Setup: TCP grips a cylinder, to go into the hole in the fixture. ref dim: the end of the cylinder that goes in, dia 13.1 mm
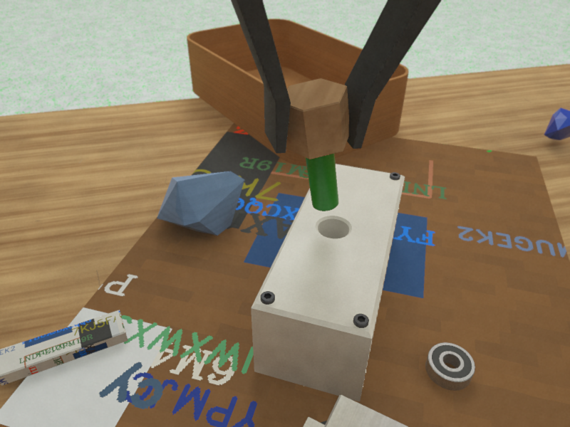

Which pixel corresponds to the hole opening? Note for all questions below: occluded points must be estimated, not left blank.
[333, 226]
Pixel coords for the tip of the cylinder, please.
[325, 202]
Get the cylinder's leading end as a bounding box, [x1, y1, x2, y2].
[312, 194, 338, 211]
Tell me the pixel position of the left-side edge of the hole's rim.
[317, 225]
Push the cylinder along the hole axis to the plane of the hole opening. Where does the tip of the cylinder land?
[323, 226]
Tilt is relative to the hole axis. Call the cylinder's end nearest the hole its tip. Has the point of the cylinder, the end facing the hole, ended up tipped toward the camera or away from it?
Away from it
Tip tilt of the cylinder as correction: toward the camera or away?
As correction, the tip should be tilted 3.3° toward the camera.
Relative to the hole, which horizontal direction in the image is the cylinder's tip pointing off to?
Right
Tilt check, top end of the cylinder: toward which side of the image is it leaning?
Left
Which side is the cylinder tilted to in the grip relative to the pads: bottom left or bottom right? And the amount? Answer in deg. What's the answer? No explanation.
right, 14.0°
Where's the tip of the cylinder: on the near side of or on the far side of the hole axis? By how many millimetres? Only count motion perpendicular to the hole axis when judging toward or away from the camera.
near side, 1 mm
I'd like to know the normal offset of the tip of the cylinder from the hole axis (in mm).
5 mm
